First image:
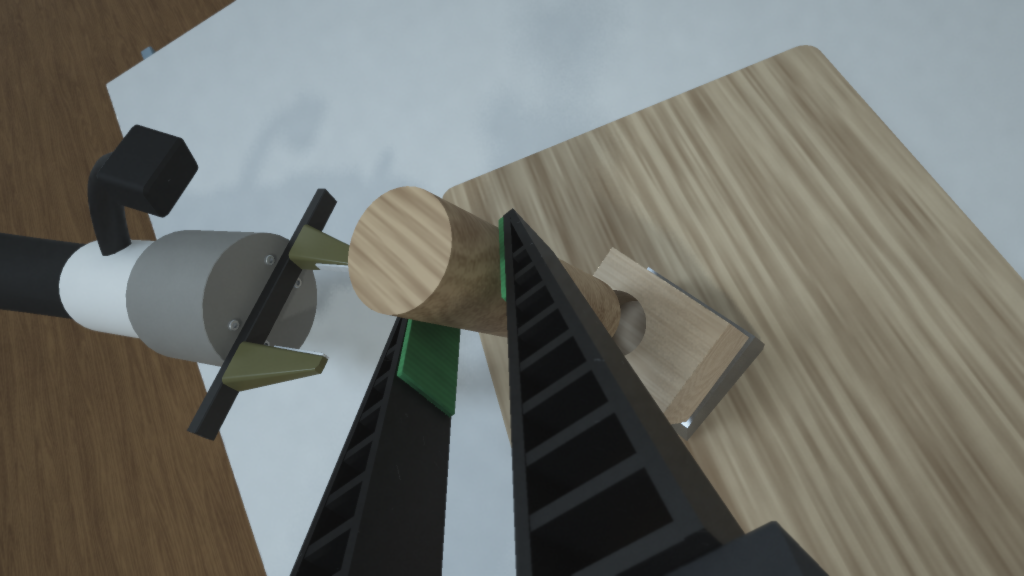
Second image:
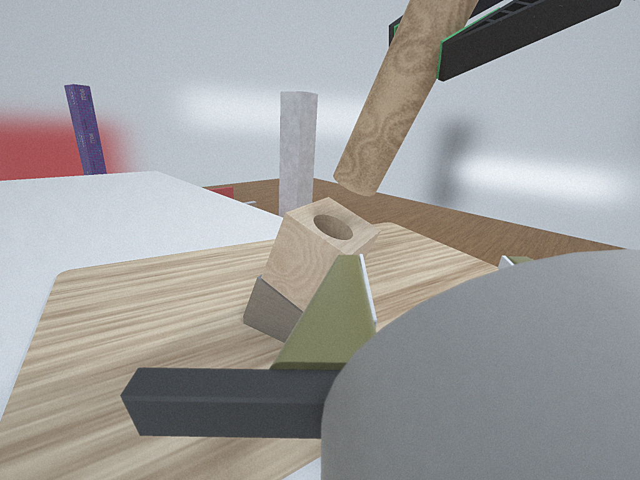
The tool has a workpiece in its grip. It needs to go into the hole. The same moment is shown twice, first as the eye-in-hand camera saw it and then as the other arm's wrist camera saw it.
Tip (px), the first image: (584, 313)
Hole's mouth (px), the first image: (612, 323)
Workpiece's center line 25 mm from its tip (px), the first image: (556, 304)
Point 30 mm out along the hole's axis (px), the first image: (586, 314)
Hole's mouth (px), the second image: (333, 226)
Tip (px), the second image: (354, 184)
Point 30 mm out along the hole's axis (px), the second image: (352, 187)
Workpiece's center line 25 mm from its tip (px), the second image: (372, 145)
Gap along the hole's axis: 0.0323 m
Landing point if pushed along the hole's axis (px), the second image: (333, 226)
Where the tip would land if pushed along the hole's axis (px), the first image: (612, 323)

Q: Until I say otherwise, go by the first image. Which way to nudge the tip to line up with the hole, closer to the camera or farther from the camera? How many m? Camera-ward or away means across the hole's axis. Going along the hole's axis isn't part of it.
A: 0.0000 m

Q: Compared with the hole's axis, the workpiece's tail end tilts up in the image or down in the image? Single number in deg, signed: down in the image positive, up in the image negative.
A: 0

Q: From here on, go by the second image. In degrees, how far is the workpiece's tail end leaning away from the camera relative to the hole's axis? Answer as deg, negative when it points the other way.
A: 0
